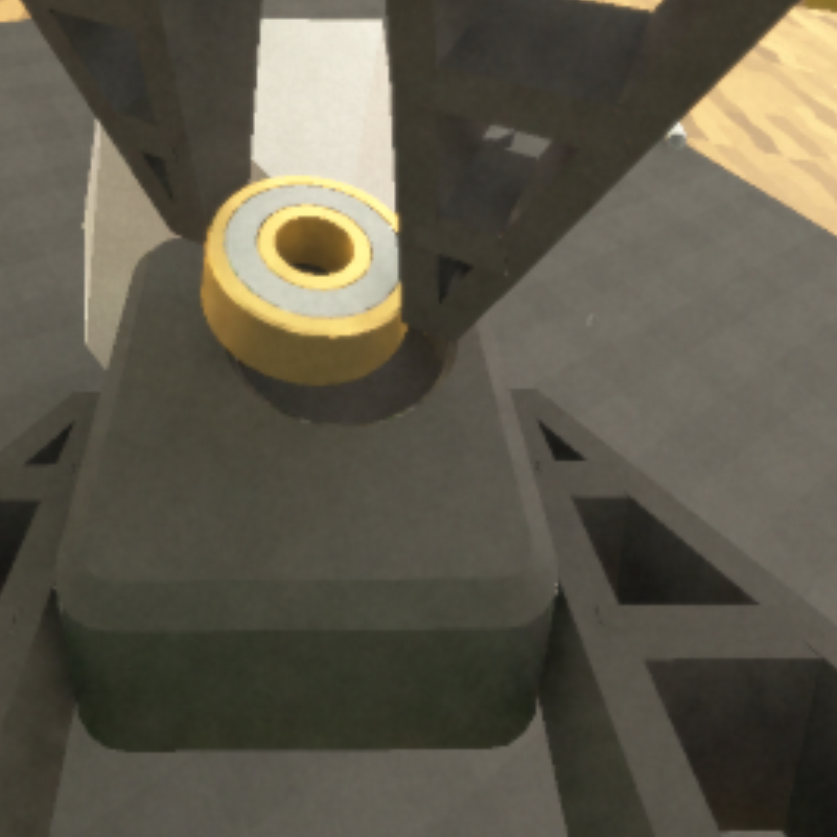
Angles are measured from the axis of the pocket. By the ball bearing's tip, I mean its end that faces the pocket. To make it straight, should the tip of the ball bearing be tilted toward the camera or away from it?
The tip should be tilted 3.5° toward the camera.

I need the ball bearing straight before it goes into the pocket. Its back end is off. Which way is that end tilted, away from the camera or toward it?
Toward the camera.

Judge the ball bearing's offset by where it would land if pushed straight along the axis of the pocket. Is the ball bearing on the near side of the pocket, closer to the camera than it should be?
No

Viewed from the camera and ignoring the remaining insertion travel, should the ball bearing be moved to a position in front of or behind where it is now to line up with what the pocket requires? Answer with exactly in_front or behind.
in_front

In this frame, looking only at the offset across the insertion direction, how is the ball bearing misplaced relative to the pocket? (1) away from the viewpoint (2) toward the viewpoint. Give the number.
1

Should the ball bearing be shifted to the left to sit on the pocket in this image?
No

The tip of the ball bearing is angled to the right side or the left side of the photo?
It is angled to the left side.
